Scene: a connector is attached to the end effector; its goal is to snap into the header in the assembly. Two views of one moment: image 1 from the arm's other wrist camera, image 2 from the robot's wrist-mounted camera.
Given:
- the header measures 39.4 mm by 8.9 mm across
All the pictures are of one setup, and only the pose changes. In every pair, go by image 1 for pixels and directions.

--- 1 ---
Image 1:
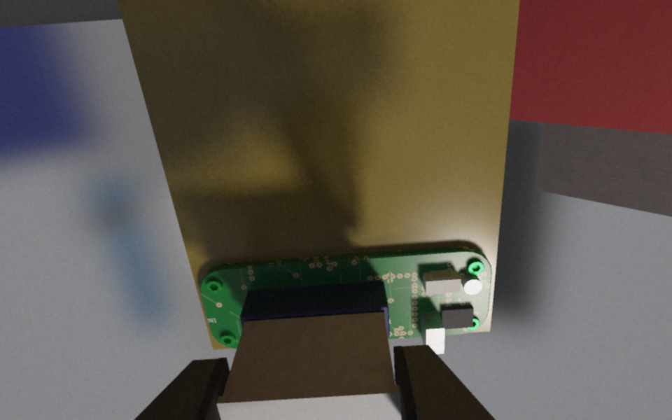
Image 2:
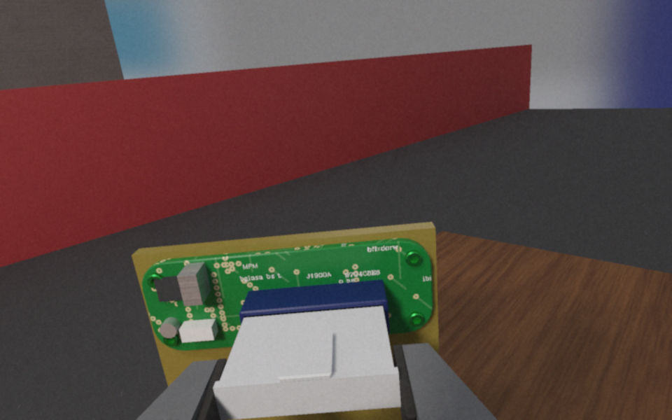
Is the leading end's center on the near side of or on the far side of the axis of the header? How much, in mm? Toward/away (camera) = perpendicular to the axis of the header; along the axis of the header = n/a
0.0 mm
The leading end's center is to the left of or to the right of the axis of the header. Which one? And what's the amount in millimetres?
0.0 mm
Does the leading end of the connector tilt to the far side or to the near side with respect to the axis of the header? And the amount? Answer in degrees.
0°
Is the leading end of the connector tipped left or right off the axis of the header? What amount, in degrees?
0°
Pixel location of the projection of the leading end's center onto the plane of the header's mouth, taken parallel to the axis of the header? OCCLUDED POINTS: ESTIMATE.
[315, 327]

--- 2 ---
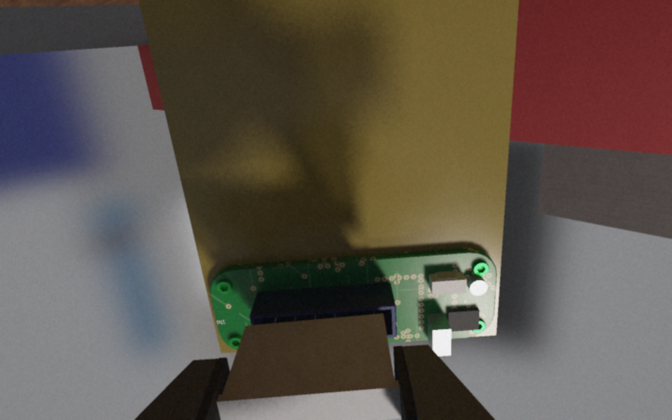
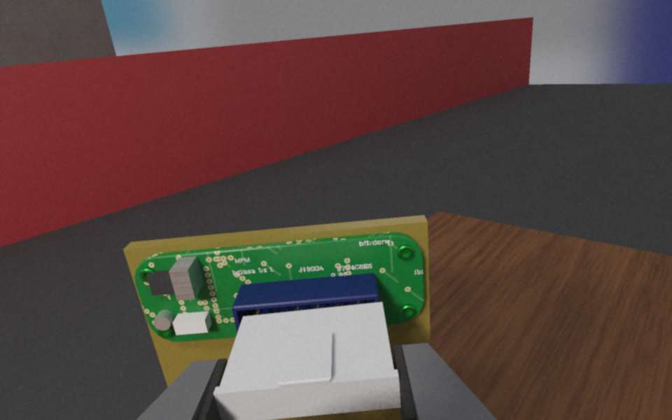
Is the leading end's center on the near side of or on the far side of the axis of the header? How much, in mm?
Far side, 0.4 mm
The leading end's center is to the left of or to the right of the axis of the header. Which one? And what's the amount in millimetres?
Left, 2.2 mm
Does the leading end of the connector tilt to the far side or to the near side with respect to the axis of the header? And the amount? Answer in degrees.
Far side, 1°
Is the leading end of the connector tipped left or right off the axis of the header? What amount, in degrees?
0°
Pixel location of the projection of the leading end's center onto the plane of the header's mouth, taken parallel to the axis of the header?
[316, 327]

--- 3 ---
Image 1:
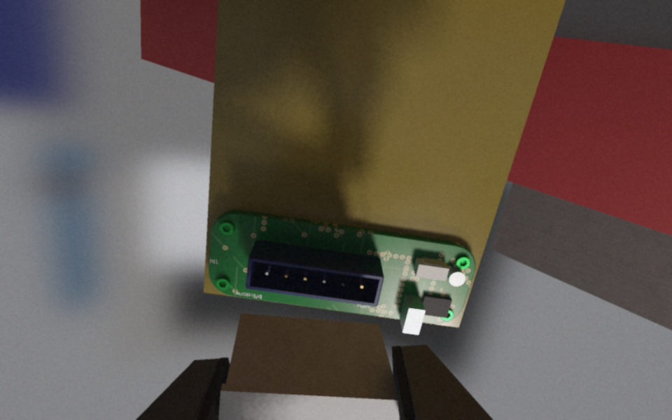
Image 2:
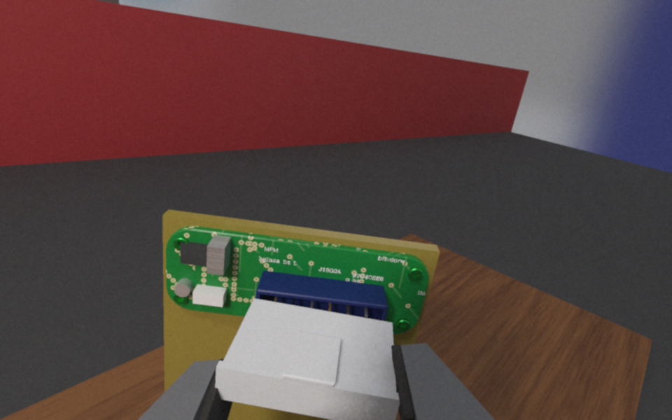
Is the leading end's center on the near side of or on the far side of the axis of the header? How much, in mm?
Far side, 7.0 mm
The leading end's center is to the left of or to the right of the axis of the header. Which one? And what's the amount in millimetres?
Left, 0.2 mm
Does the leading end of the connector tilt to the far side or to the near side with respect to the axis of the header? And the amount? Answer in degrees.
0°
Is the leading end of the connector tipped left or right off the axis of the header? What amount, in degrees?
Left, 5°
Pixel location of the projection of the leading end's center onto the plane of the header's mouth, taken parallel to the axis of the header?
[312, 302]

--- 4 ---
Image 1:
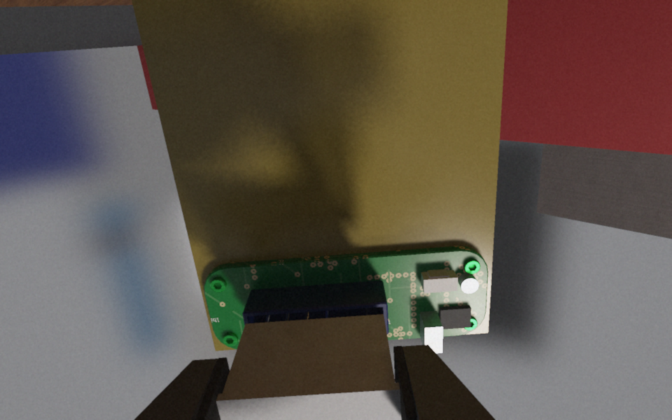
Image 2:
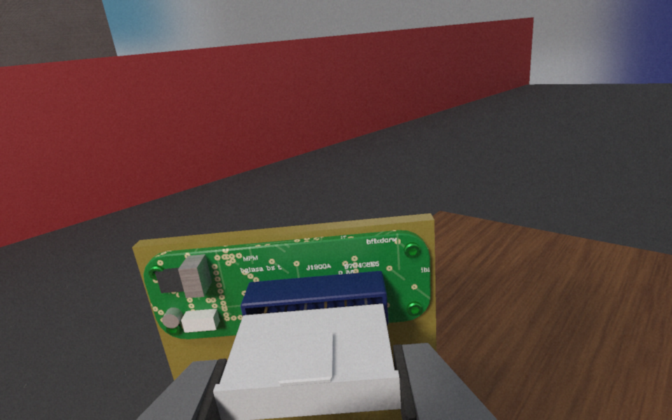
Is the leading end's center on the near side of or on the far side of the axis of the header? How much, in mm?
0.0 mm
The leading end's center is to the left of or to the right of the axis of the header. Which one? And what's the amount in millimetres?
0.0 mm
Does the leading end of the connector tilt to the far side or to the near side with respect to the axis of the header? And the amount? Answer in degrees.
0°
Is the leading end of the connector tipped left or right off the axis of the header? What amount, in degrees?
0°
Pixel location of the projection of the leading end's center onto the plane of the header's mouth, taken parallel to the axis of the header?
[316, 324]

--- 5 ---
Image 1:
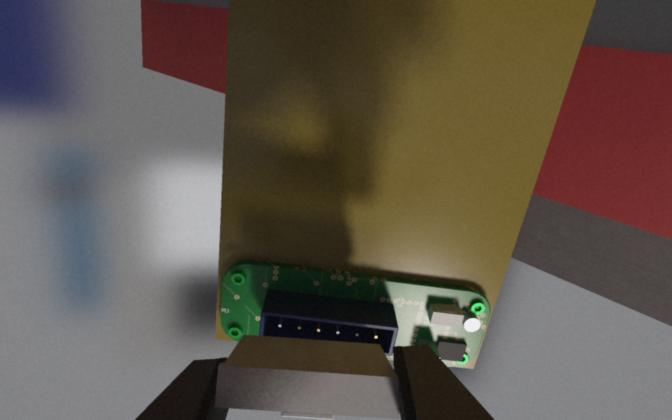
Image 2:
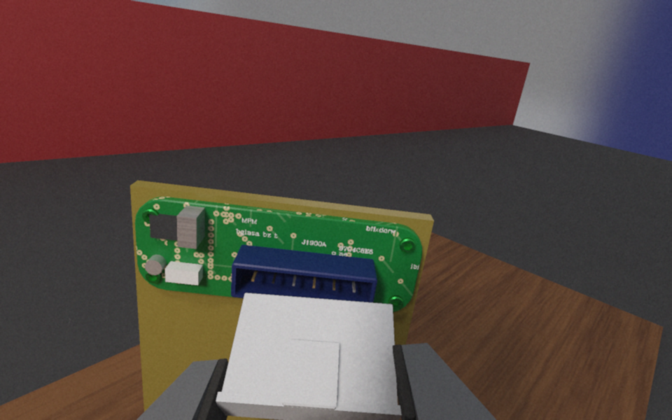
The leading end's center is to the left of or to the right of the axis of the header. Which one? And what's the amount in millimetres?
Left, 4.7 mm
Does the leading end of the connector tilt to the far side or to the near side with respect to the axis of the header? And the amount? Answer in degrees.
Far side, 24°
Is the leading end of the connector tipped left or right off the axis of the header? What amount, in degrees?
Left, 2°
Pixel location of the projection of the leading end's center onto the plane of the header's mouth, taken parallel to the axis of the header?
[312, 334]

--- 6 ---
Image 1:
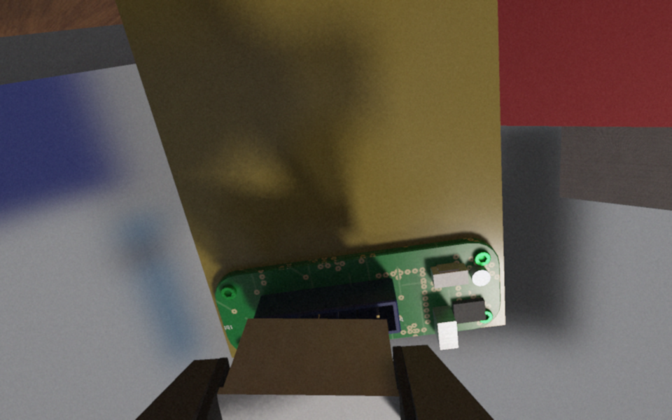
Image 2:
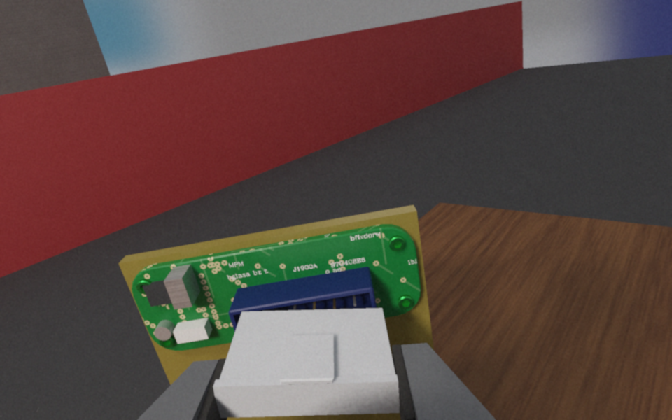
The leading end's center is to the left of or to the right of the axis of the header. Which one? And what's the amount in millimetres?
Left, 2.7 mm
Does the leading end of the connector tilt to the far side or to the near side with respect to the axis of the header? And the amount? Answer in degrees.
0°
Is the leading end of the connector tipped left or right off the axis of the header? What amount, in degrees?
0°
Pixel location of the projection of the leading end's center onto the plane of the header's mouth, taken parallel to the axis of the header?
[317, 325]
